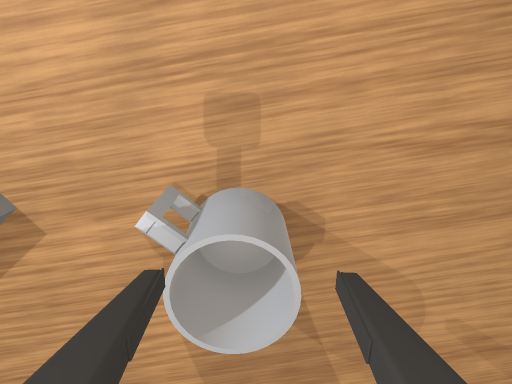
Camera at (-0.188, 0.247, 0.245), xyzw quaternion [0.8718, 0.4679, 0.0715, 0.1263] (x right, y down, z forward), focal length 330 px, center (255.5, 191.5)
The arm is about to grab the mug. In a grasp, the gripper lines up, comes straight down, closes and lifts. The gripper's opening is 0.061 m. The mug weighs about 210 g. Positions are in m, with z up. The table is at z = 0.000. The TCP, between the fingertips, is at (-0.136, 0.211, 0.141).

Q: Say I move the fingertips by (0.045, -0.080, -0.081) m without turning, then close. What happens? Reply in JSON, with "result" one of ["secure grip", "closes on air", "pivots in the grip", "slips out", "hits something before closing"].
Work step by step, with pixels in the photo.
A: Open fingertips: (142, 320) and (235, 321)
Their height above the table: 0.060 m
Way in: a finger hits the mug at (232, 347).
Answer: {"result": "hits something before closing"}
